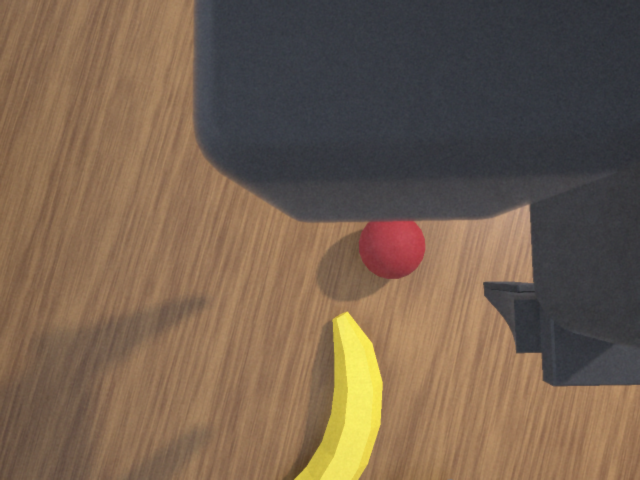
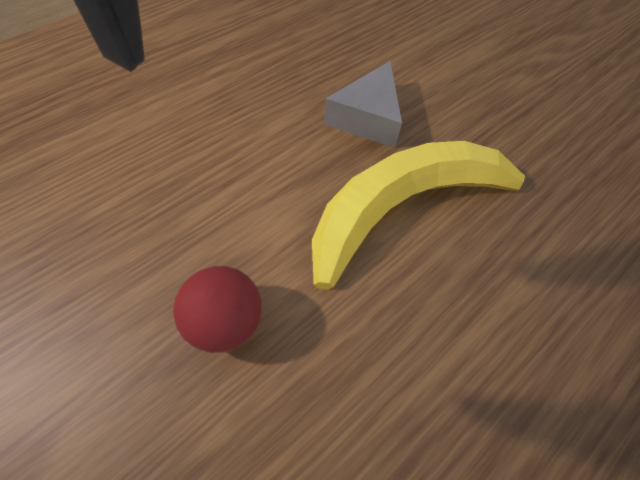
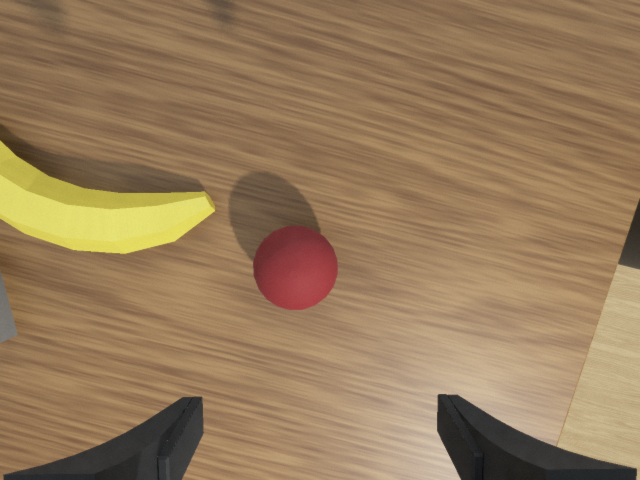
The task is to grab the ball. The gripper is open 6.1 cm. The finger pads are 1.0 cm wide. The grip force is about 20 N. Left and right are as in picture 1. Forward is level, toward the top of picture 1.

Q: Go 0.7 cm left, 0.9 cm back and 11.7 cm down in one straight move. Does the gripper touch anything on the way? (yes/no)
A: no
